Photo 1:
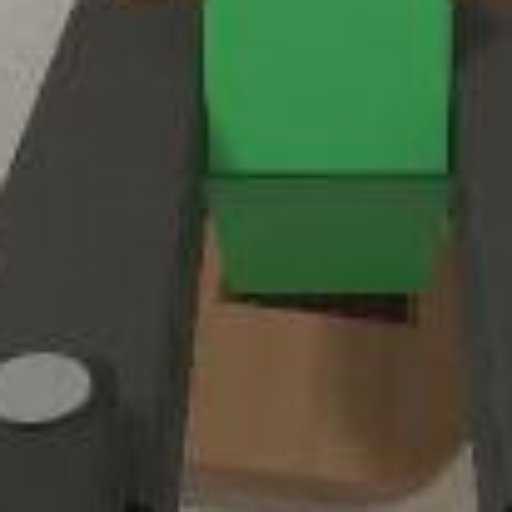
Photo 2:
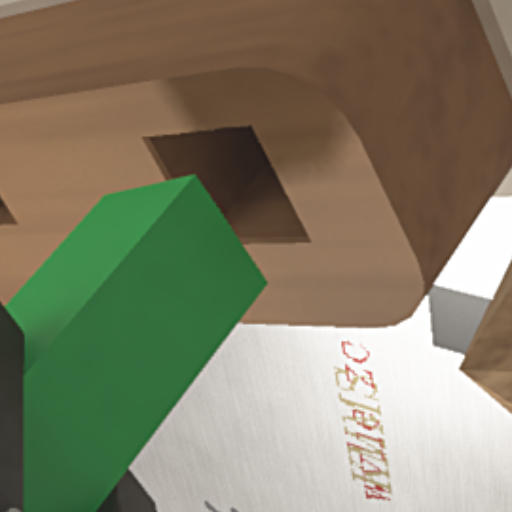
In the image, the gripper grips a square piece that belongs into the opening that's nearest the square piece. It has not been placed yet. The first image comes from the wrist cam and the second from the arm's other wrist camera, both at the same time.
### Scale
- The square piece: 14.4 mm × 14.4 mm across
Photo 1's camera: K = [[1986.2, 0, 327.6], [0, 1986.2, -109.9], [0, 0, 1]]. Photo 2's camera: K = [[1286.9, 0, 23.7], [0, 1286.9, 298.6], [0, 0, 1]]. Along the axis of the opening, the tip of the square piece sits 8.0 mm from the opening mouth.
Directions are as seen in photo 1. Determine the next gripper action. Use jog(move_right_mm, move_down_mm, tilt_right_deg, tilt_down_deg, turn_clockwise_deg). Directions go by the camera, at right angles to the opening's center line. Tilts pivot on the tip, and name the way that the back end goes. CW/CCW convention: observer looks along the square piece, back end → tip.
jog(0.0, 0.0, 0, 0, 7)
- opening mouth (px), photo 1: [328, 219]
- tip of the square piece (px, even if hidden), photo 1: [328, 197]
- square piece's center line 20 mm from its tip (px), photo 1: [328, 133]
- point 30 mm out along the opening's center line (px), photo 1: [328, 125]
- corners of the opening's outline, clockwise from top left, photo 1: [248, 119], [430, 140], [410, 324], [223, 301]
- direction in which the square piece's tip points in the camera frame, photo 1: [0.00, 0.36, 0.93]
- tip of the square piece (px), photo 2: [186, 235]
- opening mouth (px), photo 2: [224, 188]
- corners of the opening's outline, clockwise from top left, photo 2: [145, 139], [248, 128], [306, 239], [203, 241]
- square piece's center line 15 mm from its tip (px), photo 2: [108, 329]
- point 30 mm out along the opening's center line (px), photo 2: [68, 377]
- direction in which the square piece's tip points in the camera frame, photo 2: [0.58, -0.66, 0.47]
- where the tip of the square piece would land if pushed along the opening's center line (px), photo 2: [224, 188]
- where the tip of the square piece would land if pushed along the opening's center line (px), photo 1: [328, 219]
